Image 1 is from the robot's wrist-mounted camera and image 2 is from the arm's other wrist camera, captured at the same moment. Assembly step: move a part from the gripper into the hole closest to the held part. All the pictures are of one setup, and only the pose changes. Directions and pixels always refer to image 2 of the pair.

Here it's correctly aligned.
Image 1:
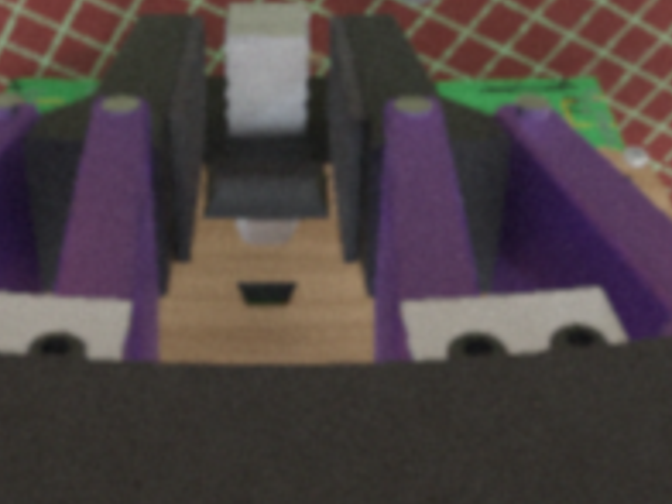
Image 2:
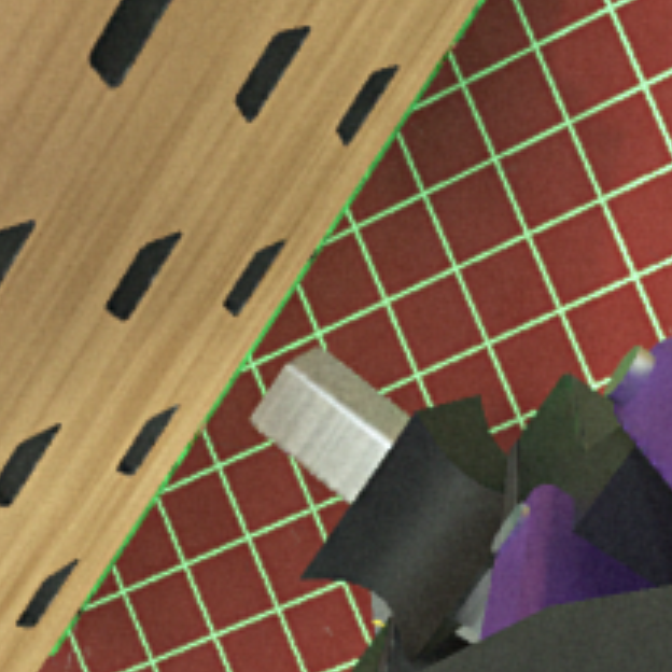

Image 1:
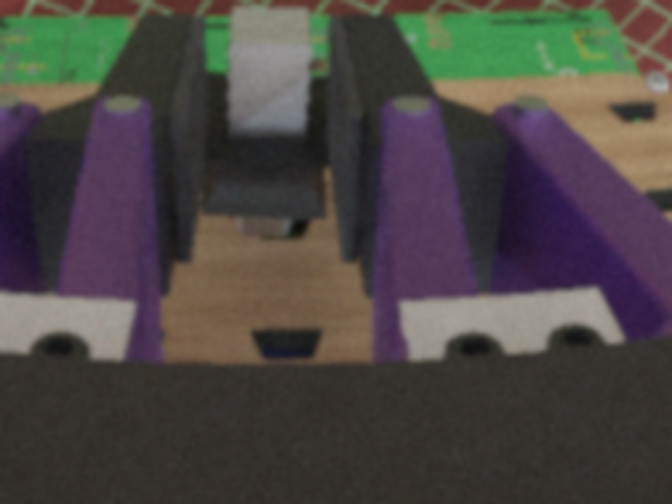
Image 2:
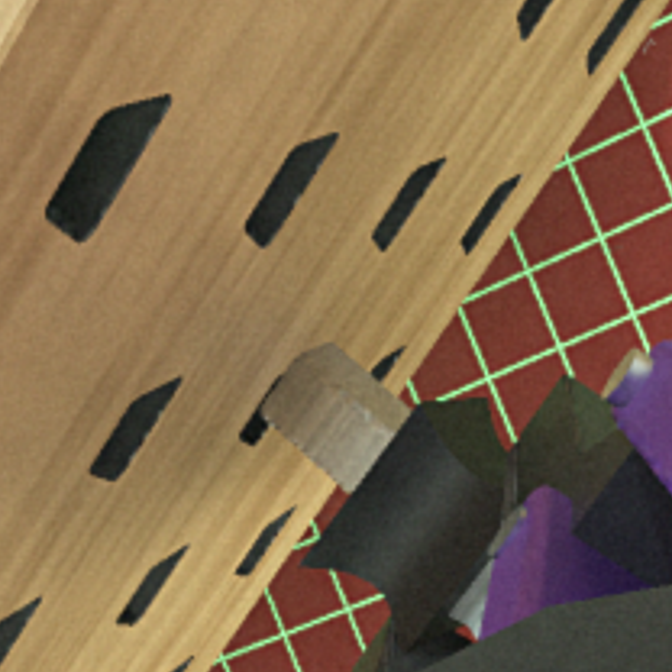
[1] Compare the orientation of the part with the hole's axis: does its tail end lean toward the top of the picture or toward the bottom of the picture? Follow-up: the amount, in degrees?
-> Down, 1 deg
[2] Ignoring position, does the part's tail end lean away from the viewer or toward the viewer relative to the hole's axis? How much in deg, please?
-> Toward, 2 deg
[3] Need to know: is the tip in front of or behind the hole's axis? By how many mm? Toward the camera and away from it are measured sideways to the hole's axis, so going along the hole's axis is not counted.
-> In front, 1 mm
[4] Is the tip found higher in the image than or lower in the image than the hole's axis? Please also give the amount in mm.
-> Higher, 3 mm
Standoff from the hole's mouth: 0 mm

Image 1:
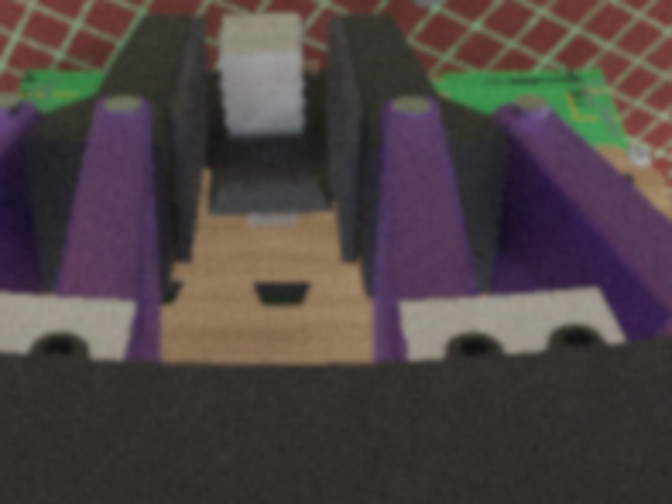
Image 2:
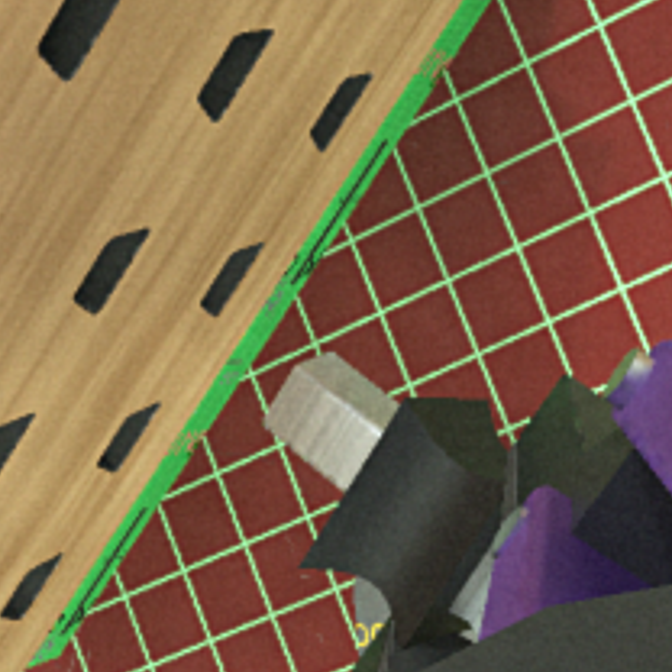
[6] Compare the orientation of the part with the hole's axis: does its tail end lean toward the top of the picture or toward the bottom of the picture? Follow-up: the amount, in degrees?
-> Up, 1 deg
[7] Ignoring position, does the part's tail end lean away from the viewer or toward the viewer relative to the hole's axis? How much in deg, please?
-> Toward, 6 deg
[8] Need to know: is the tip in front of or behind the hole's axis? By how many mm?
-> Behind, 2 mm
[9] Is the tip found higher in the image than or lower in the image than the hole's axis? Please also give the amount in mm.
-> Higher, 3 mm
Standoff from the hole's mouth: 27 mm
